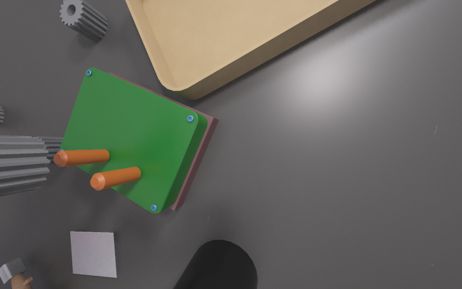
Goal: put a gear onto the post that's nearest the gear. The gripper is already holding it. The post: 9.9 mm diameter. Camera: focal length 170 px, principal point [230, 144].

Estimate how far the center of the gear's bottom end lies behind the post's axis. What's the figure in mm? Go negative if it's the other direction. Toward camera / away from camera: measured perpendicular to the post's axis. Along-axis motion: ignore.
-0.8
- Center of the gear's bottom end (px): [30, 163]
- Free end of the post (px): [57, 159]
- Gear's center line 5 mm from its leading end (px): [16, 164]
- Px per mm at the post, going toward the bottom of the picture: 1.7
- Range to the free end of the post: 14.4 cm
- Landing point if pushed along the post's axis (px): [58, 161]
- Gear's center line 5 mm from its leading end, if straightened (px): [16, 164]
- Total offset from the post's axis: 1.5 mm
